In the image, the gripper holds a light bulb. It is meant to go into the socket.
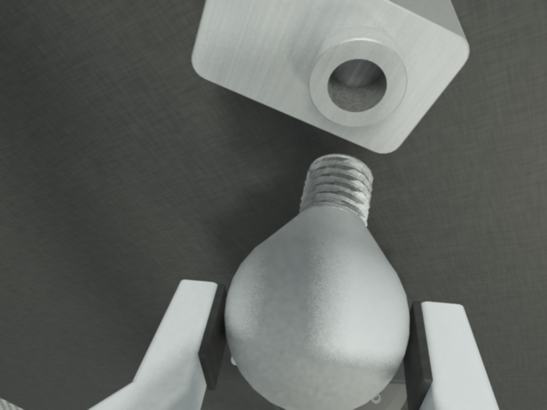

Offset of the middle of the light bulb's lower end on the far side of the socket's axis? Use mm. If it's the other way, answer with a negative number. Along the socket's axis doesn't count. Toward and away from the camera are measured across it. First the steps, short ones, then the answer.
Leading end at [340, 174], socket at [356, 86]
Gap along the axis ≈ 35.5 mm
Pushed straight in, it lands at [344, 103]
Its miss has a component of 16.4 px further from the camera
Scale that way ≈ 2.87 px/mm
Offset = 16.4 / 2.87 = 5.7 mm
So: 5.7
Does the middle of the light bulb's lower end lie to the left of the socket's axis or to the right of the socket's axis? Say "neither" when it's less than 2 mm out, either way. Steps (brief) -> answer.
Leading end at [340, 174], socket at [356, 86]
Gap along the axis ≈ 35.5 mm
Pushed straight in, it lands at [344, 103]
Its miss has a component of 11.1 px to the left
Scale that way ≈ 3.24 px/mm
Offset = 11.1 / 3.24 = 3.4 mm
So: left
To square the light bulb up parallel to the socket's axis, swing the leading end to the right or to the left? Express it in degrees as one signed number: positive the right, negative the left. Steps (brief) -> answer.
Leading end at [340, 174]
50 mm back along its center line: [305, 370]
If it were straight, that would be at [328, 357]
The difference has a component of 23.9 px to the left
At about 5.48 px/mm, that's 23.9 / 5.48 = 4.4 mm
Its rear end leans asin(4.4 / 50) = 5° that way, so its leading end points to the right
So: -5
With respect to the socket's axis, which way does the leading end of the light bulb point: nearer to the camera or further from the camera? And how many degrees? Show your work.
Leading end at [340, 174]
50 mm back along its center line: [305, 370]
If it were straight, that would be at [328, 357]
The difference has a component of 19.7 px further from the camera
At about 2.48 px/mm, that's 19.7 / 2.48 = 7.9 mm
Its rear end leans asin(7.9 / 50) = 9° that way, so its leading end points nearer to the camera
So: nearer, 9°
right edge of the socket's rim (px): [386, 86]
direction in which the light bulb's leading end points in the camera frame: [0.22, -0.79, 0.57]
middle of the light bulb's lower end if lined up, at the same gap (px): [354, 157]
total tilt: 10°
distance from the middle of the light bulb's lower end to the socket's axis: 6.7 mm
